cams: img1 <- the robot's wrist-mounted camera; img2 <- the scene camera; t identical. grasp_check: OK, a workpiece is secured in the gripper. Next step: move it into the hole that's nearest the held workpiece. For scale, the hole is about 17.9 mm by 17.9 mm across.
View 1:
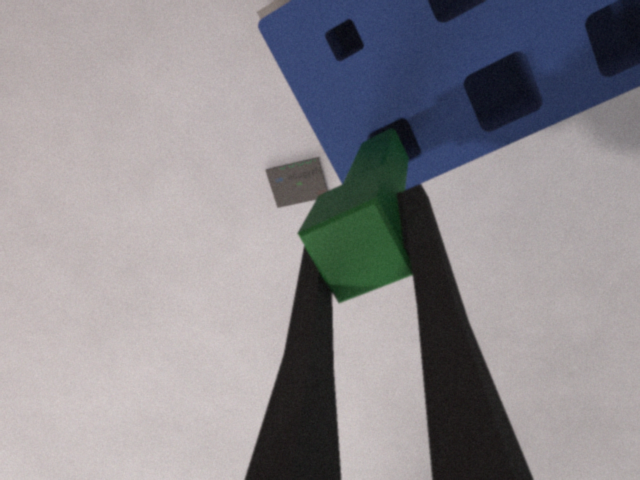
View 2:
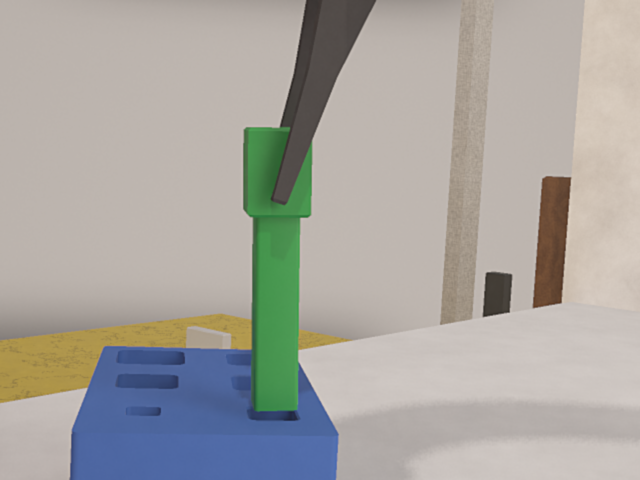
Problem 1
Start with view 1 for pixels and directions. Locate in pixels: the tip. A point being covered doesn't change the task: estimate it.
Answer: x=384, y=152
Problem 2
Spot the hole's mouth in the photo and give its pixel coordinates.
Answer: x=394, y=144
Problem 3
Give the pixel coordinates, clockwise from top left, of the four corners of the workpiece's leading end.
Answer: x=359, y=144, x=393, y=127, x=410, y=160, x=376, y=176
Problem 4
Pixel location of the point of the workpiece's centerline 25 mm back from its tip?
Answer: x=380, y=169
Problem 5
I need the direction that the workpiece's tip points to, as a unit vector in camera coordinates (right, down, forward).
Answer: [0.18, -0.41, 0.90]
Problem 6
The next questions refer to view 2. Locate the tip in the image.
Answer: x=273, y=404
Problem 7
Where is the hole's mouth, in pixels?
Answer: x=272, y=413
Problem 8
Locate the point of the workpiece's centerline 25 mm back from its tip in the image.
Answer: x=274, y=336
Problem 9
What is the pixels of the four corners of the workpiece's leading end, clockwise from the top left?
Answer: x=250, y=398, x=292, y=397, x=298, y=410, x=254, y=411
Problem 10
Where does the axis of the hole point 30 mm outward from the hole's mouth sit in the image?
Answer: x=276, y=332
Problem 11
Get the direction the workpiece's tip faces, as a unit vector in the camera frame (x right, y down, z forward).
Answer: [-0.02, 0.99, 0.13]
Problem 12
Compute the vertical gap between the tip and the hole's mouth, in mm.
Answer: 4.6
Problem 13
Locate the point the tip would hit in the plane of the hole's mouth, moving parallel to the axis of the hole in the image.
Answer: x=273, y=416
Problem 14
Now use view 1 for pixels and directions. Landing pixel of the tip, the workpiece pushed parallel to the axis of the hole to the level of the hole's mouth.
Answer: x=384, y=149
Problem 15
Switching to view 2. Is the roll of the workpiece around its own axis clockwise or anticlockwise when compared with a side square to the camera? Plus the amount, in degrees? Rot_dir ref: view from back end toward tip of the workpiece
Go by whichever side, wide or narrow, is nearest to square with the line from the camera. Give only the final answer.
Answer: 6° anticlockwise
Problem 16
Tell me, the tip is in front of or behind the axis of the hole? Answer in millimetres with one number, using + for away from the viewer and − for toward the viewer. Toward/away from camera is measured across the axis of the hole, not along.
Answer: -4.6
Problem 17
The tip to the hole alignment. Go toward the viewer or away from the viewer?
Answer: Away
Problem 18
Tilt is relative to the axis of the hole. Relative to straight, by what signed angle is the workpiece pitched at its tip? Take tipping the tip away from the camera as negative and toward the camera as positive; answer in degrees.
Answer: -2°
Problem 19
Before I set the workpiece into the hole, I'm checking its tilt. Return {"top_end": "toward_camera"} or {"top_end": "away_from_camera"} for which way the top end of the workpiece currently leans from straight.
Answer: {"top_end": "toward_camera"}
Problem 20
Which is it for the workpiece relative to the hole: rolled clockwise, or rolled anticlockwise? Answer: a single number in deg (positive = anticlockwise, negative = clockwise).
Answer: 1
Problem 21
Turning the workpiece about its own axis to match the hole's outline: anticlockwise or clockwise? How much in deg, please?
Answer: 1° clockwise
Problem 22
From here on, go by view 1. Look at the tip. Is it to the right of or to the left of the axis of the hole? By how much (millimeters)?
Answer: 4.1 mm left
